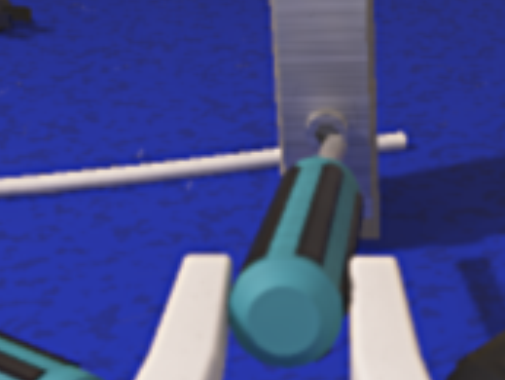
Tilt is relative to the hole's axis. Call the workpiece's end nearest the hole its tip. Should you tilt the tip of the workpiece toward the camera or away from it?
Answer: toward
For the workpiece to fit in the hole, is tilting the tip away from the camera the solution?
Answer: No
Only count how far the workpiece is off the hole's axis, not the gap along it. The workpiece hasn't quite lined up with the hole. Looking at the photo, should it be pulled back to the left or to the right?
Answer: It should be pulled back to the left.
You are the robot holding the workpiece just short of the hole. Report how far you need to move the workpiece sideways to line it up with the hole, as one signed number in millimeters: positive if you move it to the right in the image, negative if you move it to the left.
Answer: -2 mm
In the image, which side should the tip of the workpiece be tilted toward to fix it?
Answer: Left
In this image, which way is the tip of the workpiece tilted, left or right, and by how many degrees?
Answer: Right, 2 degrees
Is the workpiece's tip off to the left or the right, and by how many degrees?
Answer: The right, 2°
